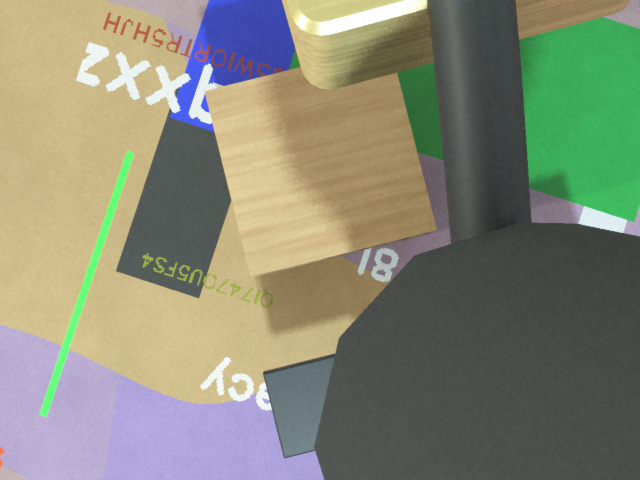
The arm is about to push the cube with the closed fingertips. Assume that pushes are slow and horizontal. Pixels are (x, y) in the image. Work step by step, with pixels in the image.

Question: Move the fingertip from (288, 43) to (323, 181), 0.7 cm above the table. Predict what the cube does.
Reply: Center of mass: (320, 169)
The line of the push goes through the center of mass.
That leaves almost no lever to turn it.
Answer: It slides along with almost no turn.
